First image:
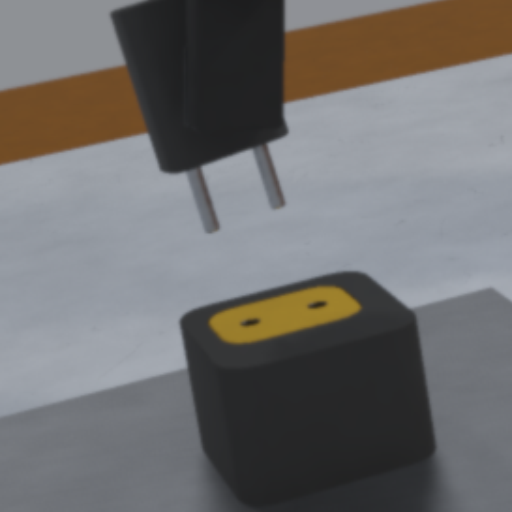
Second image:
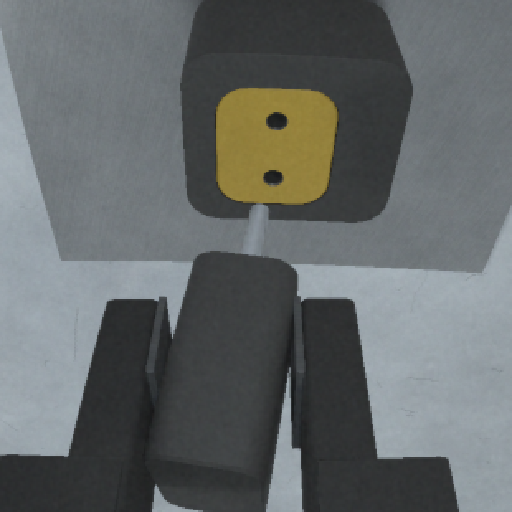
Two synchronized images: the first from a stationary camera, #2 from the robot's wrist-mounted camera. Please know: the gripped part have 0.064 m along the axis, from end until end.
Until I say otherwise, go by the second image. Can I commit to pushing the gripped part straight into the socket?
No. Swing the gripped part's back end 9° right and 6° towards the camera, pivoting on its leading end. Twist it 2° clockwise, as seen from its back end. Shift the gripped part 3.6 mm right and 4.9 mm towards the camera. Then push it straight in.
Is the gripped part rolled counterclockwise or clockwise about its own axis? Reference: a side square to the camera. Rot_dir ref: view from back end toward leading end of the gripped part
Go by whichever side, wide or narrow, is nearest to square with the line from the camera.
Counterclockwise
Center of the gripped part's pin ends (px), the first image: (246, 219)
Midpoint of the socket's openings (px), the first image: (284, 313)
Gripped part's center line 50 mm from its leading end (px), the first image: (189, 41)
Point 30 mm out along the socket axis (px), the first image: (266, 207)
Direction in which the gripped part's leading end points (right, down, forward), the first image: [0.29, 0.95, 0.10]
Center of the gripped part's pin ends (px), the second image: (261, 235)
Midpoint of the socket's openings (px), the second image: (275, 150)
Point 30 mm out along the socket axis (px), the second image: (276, 228)
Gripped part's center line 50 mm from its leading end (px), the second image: (220, 428)
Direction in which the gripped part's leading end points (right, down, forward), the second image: [0.16, -0.87, 0.46]
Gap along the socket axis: 27.1 mm
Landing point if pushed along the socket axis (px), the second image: (261, 165)
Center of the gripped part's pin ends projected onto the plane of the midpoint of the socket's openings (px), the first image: (262, 315)
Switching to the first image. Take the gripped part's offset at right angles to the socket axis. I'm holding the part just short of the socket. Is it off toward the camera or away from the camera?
It's off away from the camera.
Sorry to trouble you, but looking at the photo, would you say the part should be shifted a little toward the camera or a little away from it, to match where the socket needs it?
toward
